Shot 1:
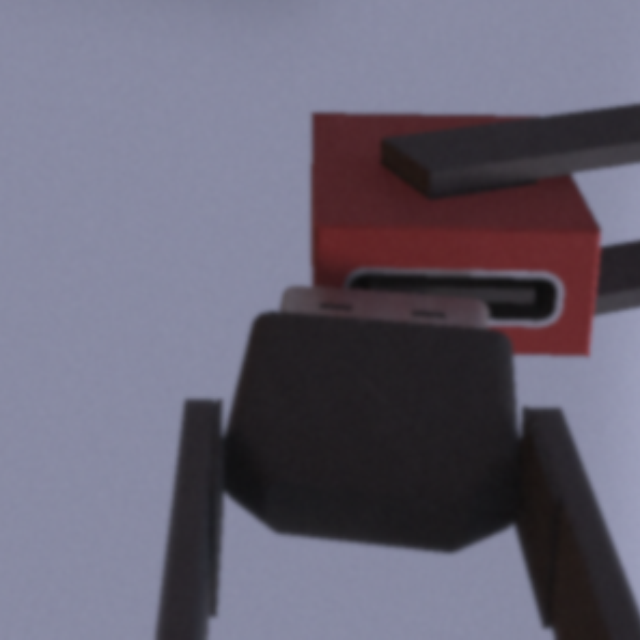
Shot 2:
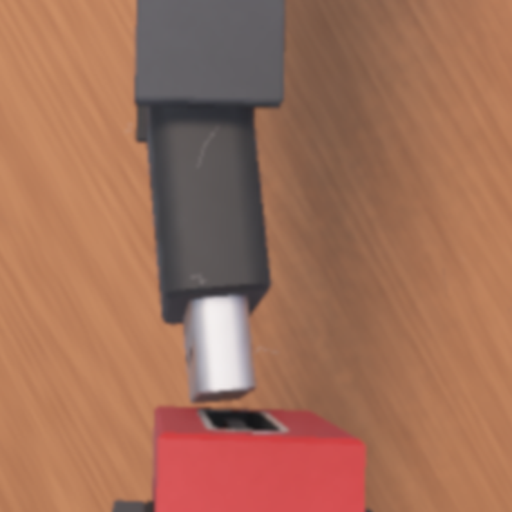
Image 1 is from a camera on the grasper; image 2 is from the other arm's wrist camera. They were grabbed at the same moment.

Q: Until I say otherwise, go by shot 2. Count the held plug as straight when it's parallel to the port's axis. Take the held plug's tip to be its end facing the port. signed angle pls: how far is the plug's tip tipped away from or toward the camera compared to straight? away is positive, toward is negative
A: -6°
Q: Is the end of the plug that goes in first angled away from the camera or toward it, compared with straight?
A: toward
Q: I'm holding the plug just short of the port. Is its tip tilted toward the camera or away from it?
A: Toward the camera.
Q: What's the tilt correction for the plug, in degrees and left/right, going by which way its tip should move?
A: 6° left
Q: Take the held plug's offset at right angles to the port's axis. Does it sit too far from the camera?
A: Yes.
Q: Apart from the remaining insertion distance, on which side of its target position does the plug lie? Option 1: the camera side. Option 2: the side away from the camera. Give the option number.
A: 2
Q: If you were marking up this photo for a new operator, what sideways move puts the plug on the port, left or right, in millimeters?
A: Right, 2.0 mm
